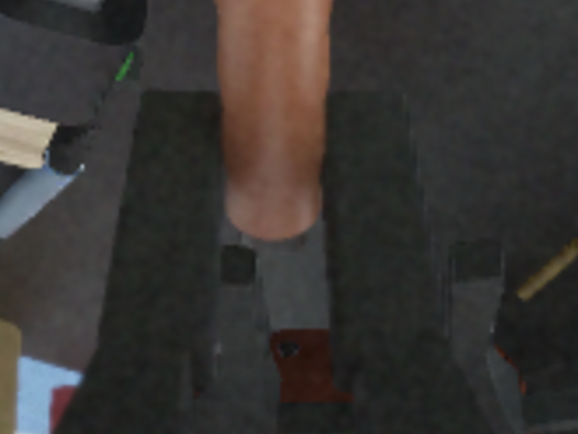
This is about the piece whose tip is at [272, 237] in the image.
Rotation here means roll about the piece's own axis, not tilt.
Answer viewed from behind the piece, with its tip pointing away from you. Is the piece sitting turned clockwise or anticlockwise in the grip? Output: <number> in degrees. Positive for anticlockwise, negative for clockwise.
-9
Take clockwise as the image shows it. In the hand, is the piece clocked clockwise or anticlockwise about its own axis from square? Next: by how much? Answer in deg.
9° clockwise
